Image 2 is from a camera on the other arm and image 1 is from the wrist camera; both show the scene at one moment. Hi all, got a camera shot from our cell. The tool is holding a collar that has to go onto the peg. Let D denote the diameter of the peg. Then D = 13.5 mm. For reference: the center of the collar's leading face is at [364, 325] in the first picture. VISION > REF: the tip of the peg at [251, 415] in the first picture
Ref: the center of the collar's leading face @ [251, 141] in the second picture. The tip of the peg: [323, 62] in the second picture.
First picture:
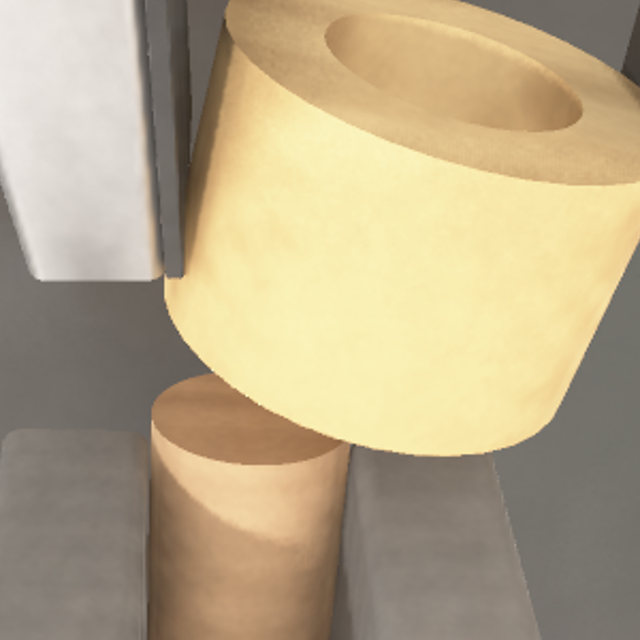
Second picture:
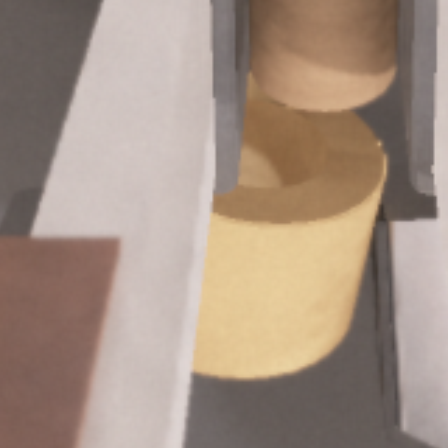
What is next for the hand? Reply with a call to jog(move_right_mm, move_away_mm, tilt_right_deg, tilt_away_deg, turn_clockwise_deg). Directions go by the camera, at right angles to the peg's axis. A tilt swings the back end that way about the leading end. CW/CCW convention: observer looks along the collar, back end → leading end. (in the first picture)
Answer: jog(-6.8, 1.4, -11, 8, 0)
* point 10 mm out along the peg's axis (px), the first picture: [260, 275]
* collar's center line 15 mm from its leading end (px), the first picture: [441, 105]
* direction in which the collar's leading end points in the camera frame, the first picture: [-0.23, 0.78, 0.58]
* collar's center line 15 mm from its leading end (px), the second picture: [226, 268]
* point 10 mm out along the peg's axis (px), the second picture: [322, 143]
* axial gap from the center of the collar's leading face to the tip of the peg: 8 mm
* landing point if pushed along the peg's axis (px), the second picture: [250, 77]
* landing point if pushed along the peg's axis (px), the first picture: [353, 433]
